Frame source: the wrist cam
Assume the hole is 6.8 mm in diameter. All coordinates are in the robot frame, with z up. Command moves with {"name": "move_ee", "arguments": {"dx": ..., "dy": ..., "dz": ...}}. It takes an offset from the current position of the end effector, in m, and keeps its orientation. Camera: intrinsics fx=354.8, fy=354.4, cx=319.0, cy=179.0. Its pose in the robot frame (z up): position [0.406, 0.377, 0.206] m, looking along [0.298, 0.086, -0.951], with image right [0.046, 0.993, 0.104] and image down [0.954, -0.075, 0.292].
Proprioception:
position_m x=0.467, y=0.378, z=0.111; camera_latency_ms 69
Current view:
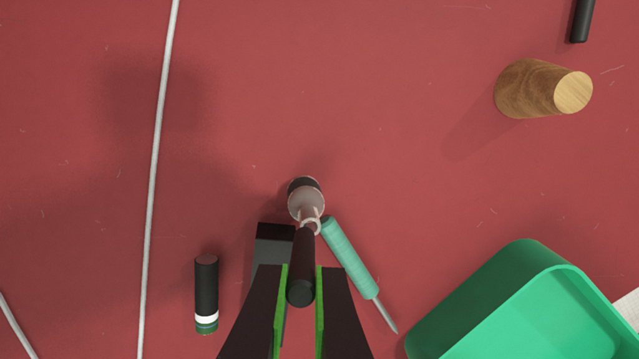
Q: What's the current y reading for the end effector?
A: 0.378 m

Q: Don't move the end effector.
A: {"name": "move_ee", "arguments": {"dx": 0.000, "dy": 0.000, "dz": 0.000}}
